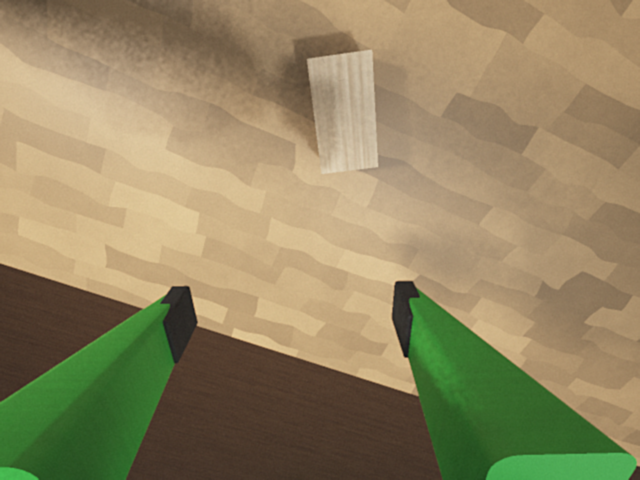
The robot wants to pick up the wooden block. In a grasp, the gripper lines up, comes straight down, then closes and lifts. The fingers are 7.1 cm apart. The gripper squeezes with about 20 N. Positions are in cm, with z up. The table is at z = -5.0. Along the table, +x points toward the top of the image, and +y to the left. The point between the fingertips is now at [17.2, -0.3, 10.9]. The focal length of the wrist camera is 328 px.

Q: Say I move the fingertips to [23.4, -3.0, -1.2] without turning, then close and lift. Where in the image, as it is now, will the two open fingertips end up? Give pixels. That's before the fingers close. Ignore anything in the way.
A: [287, 101] and [403, 98]

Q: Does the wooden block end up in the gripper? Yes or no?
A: Yes

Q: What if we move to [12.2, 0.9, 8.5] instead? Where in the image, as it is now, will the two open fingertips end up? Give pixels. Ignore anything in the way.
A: [203, 357] and [347, 354]

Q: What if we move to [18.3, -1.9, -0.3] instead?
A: [273, 187] and [382, 184]
